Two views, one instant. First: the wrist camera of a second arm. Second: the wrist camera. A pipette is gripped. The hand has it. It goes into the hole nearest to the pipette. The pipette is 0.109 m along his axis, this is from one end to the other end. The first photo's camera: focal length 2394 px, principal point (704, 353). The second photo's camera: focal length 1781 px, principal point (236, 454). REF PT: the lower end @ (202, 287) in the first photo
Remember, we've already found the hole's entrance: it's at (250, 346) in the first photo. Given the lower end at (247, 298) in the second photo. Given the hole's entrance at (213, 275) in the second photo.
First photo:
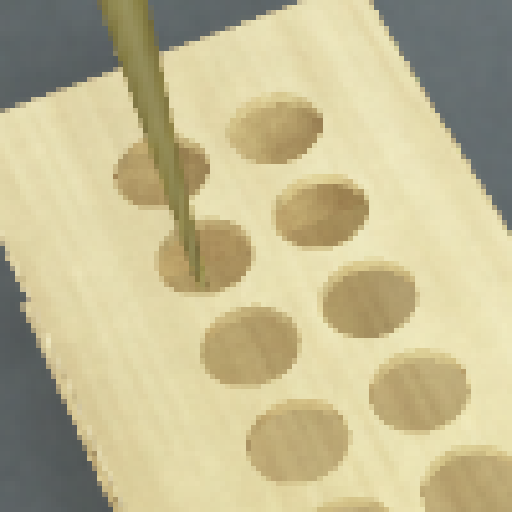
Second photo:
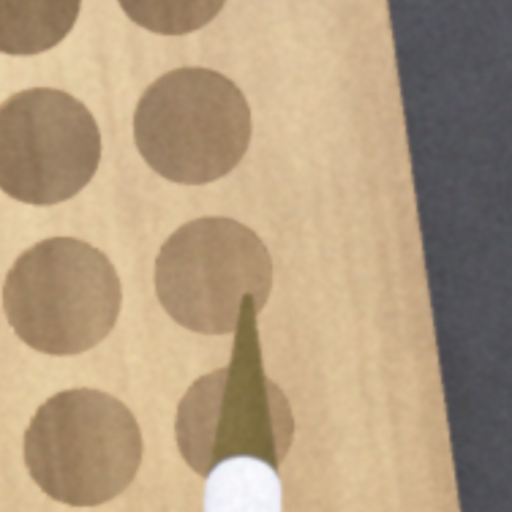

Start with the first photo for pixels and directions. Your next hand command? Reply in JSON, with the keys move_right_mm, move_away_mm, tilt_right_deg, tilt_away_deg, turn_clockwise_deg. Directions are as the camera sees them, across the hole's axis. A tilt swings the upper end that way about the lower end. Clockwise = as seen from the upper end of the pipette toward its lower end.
{"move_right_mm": 3.2, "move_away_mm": -3.1, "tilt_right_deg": -1, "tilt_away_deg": -29, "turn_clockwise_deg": 0}
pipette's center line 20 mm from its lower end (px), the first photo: (156, 118)
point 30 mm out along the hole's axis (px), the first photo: (203, 174)
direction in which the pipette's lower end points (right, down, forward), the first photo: [0.15, 0.88, 0.45]
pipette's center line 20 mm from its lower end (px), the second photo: (245, 392)
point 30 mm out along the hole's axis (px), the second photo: (207, 224)
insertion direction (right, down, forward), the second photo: [0.00, 0.03, 1.00]
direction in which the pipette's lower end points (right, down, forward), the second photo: [0.01, -0.45, 0.89]
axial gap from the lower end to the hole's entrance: 8.4 mm
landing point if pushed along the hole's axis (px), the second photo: (247, 309)
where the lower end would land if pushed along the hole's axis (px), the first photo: (215, 332)
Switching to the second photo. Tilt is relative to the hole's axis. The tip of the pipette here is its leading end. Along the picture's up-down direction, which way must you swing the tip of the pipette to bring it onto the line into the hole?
Downward
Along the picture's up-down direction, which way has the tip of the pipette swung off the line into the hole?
Upward
